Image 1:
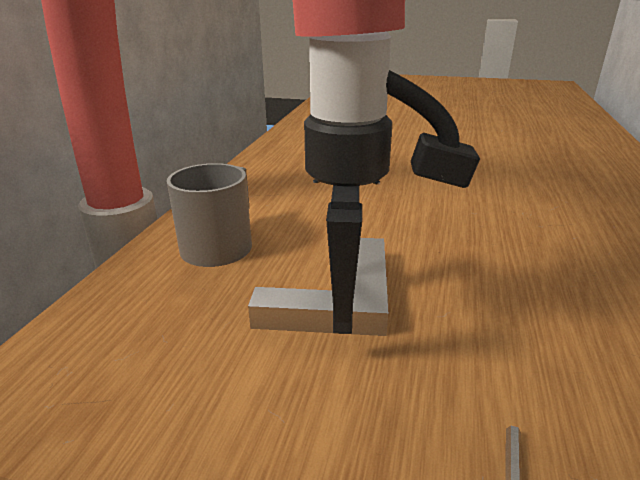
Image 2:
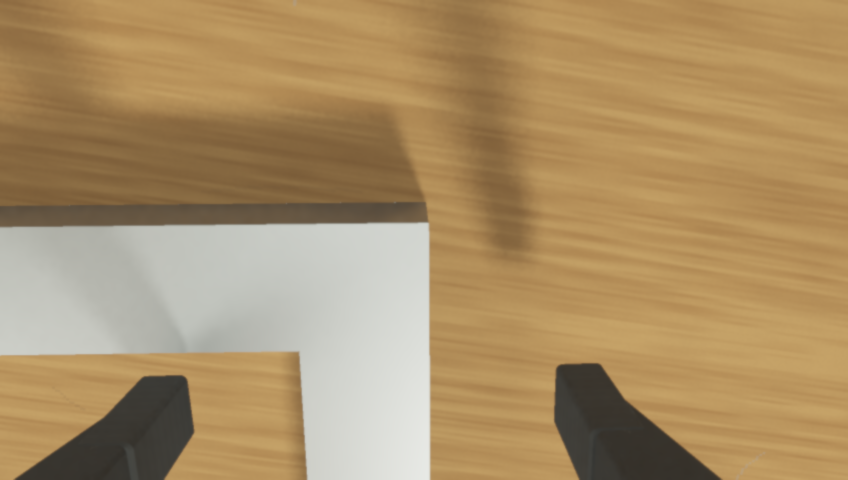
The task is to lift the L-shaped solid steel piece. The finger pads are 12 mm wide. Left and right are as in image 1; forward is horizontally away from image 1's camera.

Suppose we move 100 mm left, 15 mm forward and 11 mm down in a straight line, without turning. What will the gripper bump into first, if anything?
Nothing
